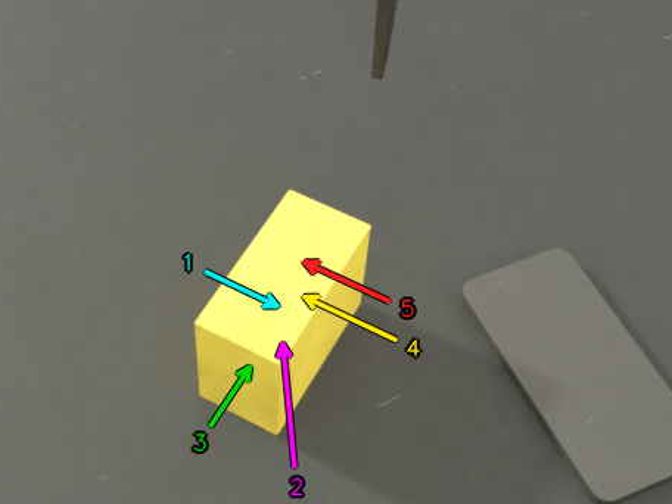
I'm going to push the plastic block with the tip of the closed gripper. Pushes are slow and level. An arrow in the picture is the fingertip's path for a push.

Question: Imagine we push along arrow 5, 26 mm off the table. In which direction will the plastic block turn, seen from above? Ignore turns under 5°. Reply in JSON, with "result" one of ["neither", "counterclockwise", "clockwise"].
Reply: {"result": "counterclockwise"}
